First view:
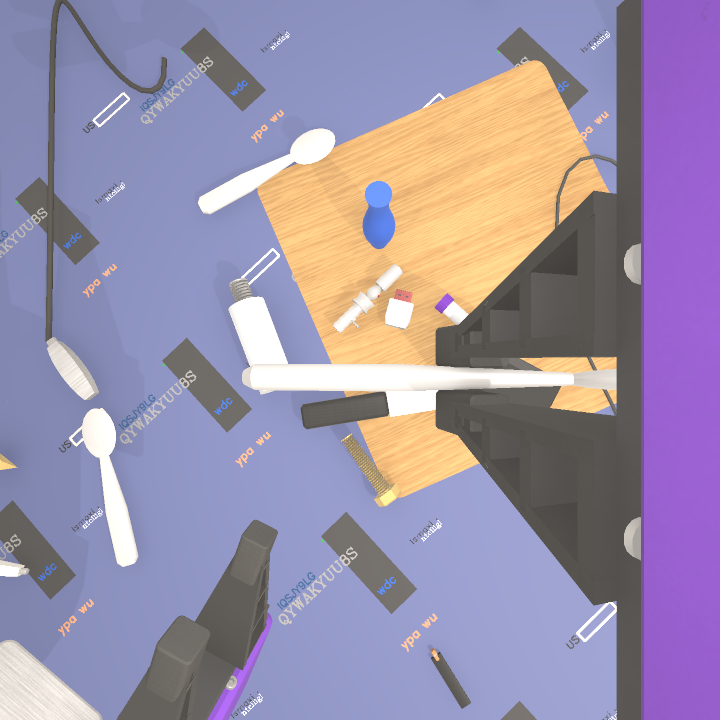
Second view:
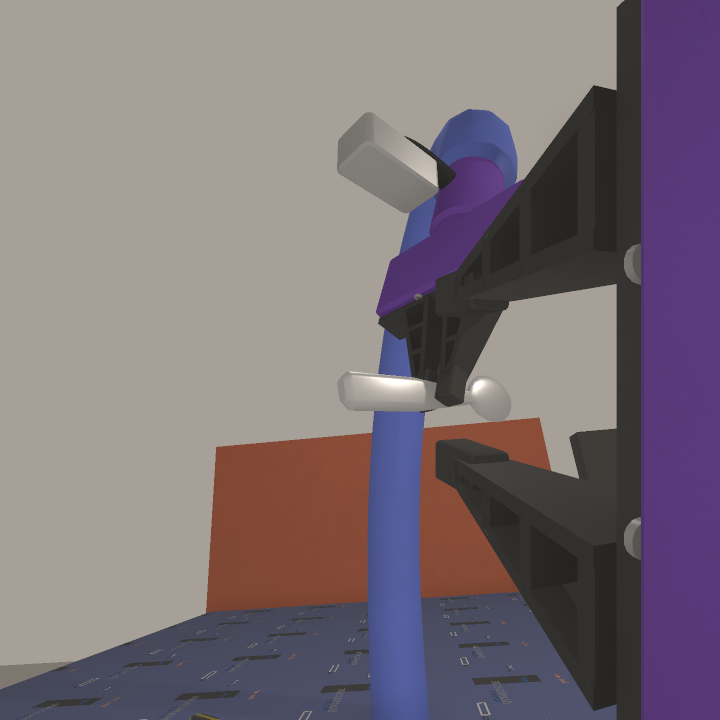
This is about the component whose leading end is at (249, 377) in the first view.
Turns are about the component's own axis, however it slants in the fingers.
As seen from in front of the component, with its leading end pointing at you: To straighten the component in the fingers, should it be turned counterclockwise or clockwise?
Clockwise
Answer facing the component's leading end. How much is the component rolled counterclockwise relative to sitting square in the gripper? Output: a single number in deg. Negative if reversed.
+4
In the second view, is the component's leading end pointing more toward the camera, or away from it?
Toward
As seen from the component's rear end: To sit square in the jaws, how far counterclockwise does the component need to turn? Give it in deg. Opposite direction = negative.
+4
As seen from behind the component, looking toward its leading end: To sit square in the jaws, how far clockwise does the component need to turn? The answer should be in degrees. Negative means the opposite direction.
-4
